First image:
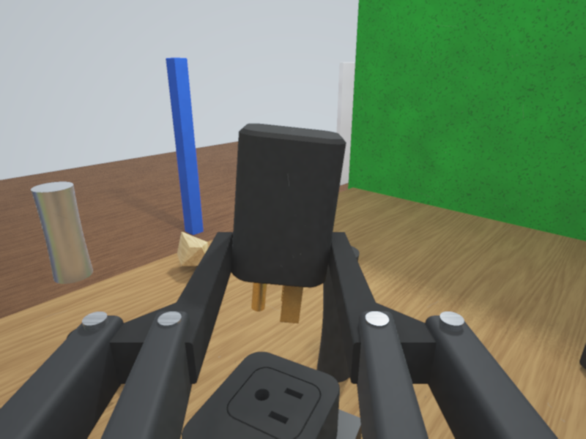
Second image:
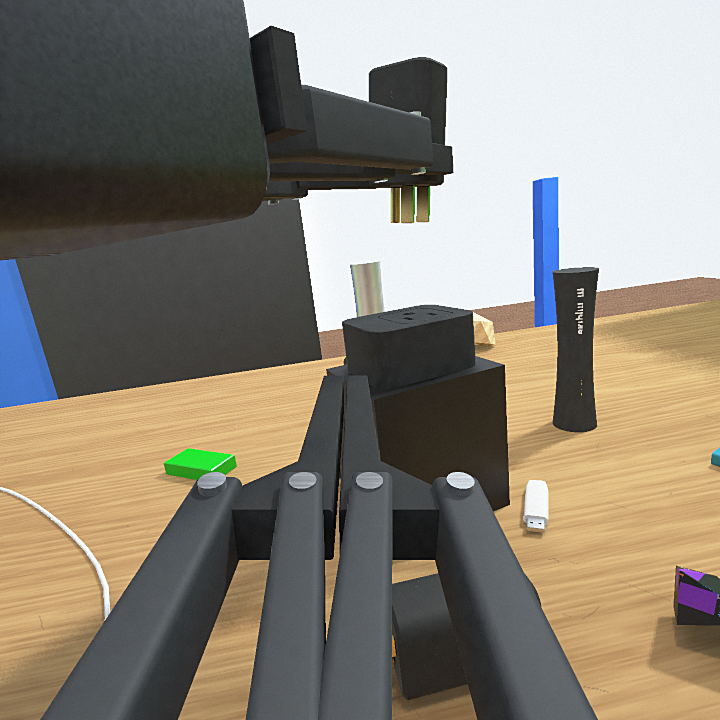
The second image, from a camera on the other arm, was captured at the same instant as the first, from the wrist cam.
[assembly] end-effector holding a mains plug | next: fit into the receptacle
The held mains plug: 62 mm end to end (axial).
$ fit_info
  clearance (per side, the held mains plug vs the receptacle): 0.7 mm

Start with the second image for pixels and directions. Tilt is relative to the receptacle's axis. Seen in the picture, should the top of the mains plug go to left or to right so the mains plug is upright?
left
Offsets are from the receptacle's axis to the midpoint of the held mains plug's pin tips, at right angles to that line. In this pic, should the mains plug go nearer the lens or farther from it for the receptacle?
Farther
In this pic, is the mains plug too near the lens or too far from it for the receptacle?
Too near
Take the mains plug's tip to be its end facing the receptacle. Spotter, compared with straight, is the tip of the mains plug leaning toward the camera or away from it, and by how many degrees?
Away from the camera, 2.0°
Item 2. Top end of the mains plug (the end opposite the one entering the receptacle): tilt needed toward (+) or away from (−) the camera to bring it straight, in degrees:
-2.0°
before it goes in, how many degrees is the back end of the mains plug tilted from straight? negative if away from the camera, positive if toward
+2.0°
